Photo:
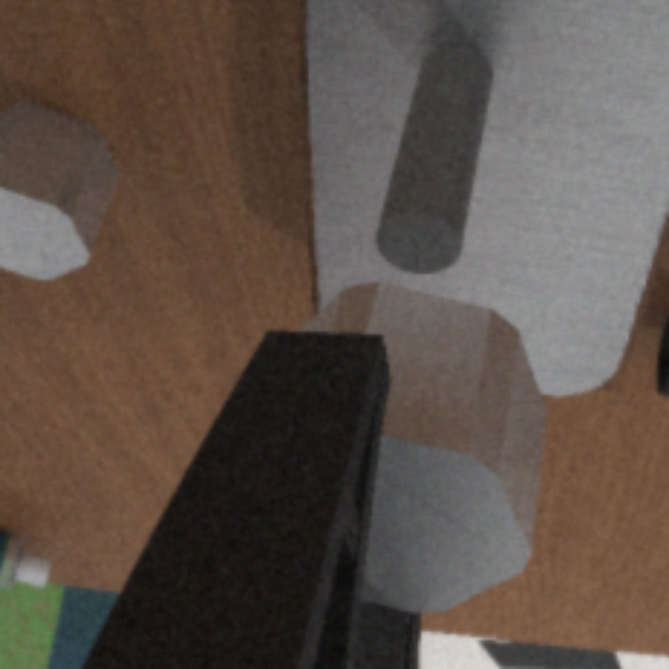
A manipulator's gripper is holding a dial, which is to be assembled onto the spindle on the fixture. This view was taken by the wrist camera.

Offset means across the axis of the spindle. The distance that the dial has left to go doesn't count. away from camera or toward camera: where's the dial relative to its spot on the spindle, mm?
away from camera, 3 mm
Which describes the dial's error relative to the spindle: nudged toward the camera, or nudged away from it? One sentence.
It's nudged away from the camera.
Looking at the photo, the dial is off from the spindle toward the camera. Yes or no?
No
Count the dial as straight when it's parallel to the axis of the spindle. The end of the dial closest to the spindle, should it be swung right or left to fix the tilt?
It should be swung left.
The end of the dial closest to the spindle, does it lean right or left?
It leans right.
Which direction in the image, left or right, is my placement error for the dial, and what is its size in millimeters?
Right, 2 mm
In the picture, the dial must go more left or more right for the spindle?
More left
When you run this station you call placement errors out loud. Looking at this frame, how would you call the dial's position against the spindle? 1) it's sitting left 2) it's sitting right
2
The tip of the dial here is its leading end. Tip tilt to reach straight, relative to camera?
8° toward the camera.
